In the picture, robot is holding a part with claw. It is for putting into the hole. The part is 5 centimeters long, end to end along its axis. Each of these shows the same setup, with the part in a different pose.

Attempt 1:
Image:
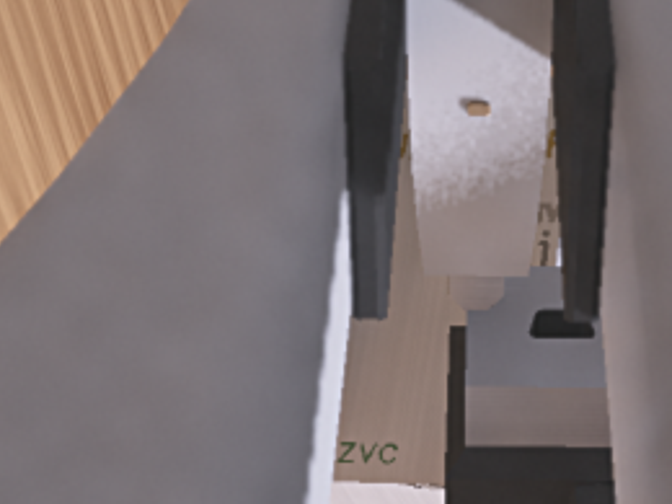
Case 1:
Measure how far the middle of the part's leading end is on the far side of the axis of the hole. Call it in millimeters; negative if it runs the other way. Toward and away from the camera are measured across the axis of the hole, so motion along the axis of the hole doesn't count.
1.5
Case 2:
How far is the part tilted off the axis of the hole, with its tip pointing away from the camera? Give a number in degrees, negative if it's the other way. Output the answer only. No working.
0

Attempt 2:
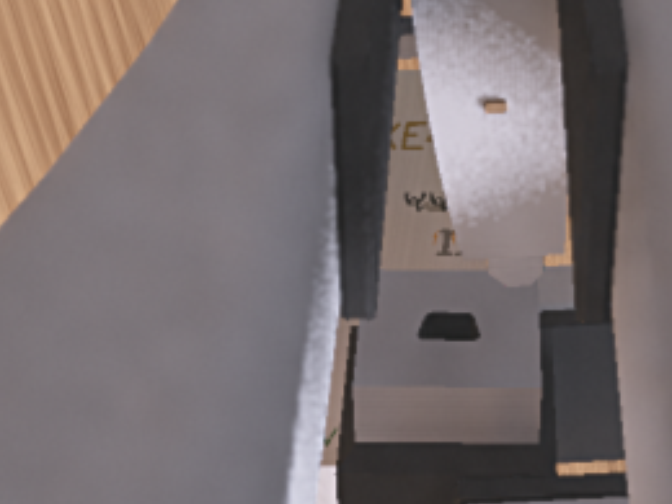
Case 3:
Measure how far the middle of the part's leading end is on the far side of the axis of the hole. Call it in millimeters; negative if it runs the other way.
0.1
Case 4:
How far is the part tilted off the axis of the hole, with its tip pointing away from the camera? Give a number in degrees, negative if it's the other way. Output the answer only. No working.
4

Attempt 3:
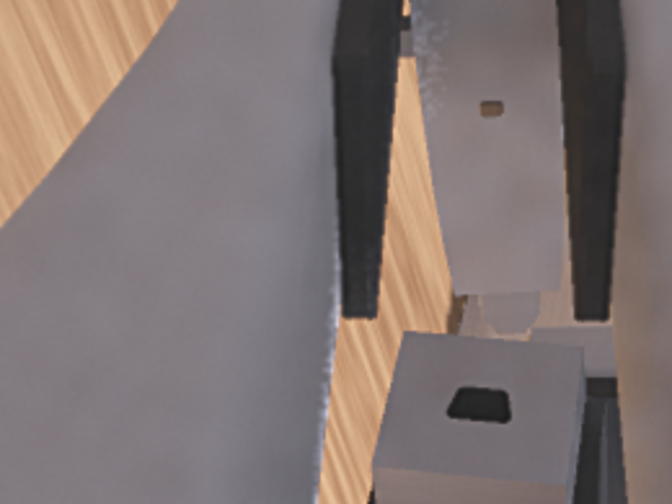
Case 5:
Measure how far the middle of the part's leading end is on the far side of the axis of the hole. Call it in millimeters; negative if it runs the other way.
2.0
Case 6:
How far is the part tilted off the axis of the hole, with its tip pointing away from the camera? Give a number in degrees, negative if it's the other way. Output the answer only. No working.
-11

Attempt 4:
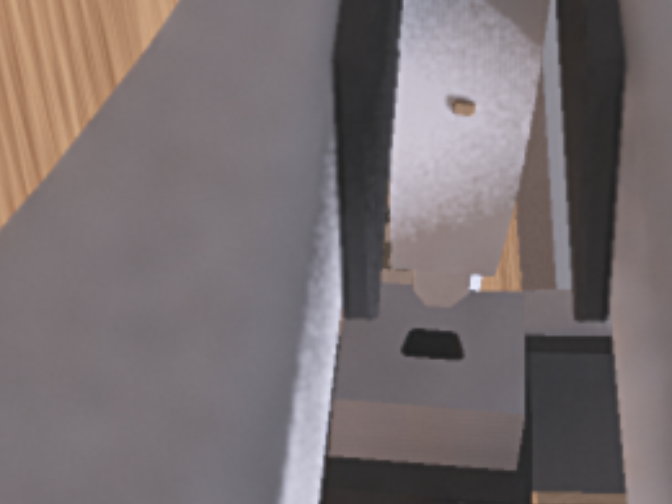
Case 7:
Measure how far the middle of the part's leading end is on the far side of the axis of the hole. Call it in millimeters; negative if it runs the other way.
0.2
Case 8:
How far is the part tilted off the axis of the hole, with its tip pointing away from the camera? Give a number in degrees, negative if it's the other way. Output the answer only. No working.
0

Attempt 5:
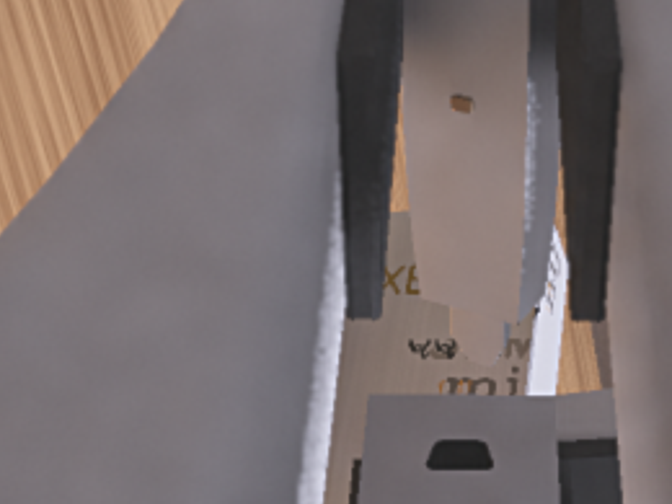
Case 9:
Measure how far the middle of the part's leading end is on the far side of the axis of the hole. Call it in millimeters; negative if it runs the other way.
0.5
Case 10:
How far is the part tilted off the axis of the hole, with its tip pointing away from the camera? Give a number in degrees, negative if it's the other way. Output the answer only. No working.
-9

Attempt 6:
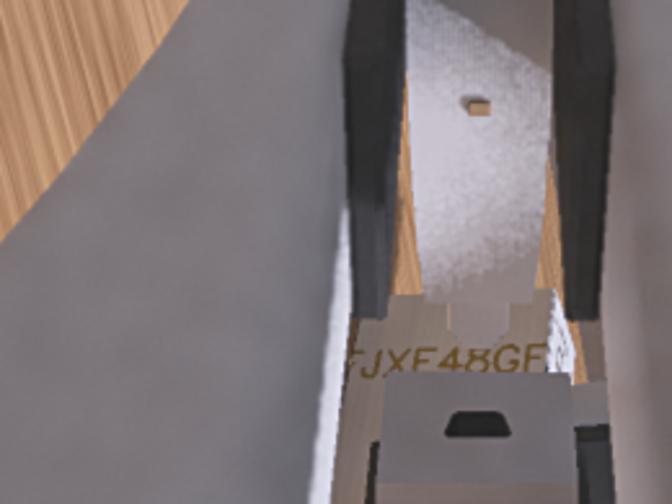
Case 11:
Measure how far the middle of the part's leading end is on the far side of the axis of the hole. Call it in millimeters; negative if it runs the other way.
0.2
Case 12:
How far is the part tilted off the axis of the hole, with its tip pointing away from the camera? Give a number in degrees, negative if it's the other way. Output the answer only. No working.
0
